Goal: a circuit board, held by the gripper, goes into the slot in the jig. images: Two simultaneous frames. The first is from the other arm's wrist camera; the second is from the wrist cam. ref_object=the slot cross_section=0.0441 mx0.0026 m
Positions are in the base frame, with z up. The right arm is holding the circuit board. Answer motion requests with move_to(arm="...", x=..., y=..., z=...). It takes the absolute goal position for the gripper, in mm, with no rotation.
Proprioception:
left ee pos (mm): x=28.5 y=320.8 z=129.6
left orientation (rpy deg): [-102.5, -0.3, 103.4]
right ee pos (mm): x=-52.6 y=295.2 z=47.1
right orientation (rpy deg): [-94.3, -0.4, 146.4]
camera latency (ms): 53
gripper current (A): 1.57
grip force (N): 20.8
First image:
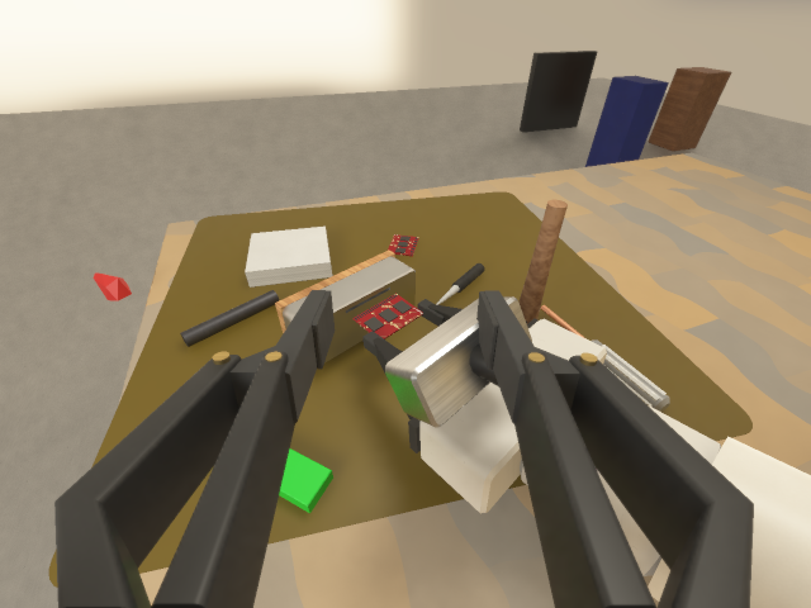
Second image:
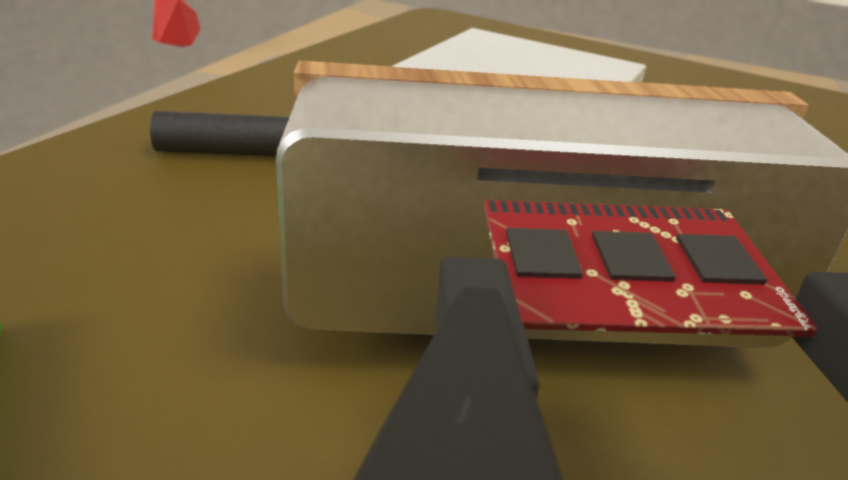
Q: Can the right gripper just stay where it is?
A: move_to(arm="right", x=-52.6, y=295.2, z=47.1)
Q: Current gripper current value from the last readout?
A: 1.57 A
